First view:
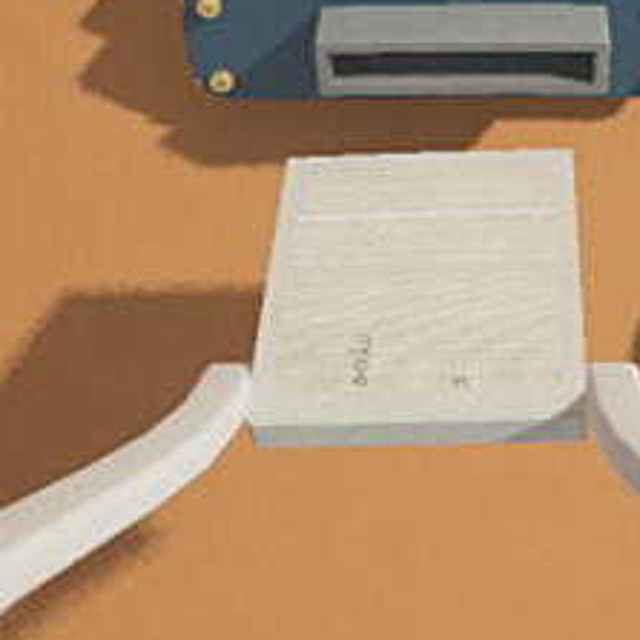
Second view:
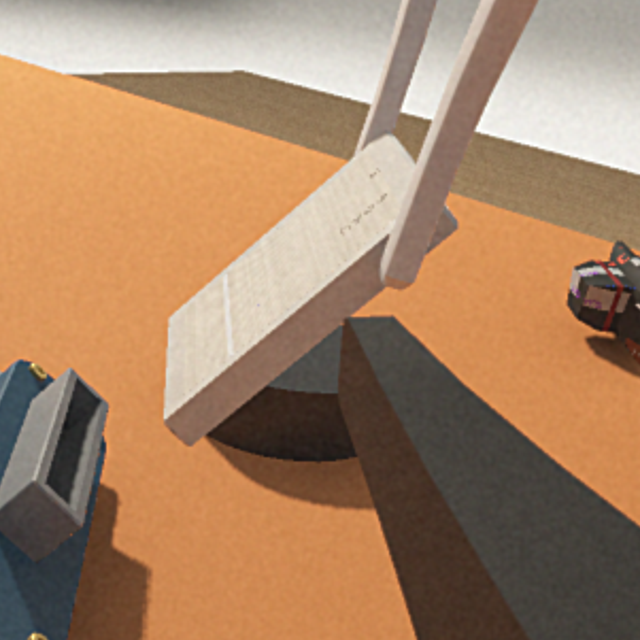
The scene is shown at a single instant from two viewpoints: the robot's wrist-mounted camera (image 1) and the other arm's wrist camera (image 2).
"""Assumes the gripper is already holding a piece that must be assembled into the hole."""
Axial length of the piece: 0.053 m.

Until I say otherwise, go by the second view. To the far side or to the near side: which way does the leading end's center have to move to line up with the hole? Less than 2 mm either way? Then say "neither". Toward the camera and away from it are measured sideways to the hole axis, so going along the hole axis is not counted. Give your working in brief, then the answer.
The second view: leading end at [175, 378], hole at [76, 438]
The first view: leading end at [430, 165], hole at [461, 68]
Let g be the gap along the axis, d the offset away from the second view's camera, and s the offset downward in the second view
s ≈ 3.3 mm
In the second view it looks 19.6 mm out along the axis: 0.93 g + 0.38 d = 19.6
In the first view it looks -4.3 mm across the axis (right is positive): 0.98 d - 0.21 s = -4.3
Solving: g = 22.6 mm, d = -3.7 mm
Answer: Far side
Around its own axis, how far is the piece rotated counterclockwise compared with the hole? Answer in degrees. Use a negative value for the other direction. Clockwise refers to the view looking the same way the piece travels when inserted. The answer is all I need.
2
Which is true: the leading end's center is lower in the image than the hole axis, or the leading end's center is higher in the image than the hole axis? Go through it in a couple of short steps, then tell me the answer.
Leading end at [175, 378], hole at [76, 438]
Gap along the axis ≈ 22.7 mm
Pushed straight in, it lands at [82, 457]
Its miss has a component of 18.5 px toward the bottom of the picture
Scale that way ≈ 5.55 px/mm
Offset = 18.5 / 5.55 = 3.3 mm
Answer: Lower
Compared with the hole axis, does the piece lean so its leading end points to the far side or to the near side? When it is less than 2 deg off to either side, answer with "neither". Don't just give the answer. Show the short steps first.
If it were straight, the piece would be seen about 73° from end-on
It's seen about 73° from end-on
Its back end leans 73 - 73 = 0°
Answer: neither
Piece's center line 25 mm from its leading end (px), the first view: [424, 278]
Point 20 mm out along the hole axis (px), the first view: [458, 143]
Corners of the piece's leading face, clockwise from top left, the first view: [294, 158], [566, 150], [567, 172], [298, 181]
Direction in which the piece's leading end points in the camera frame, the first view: [-0.01, -0.75, 0.67]
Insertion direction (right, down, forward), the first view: [-0.01, -0.75, 0.67]
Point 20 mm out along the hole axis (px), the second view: [156, 370]
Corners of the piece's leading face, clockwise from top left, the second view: [168, 324], [185, 341], [184, 444], [163, 424]
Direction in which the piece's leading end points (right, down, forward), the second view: [-0.74, 0.60, 0.30]
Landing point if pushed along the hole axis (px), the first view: [435, 79]
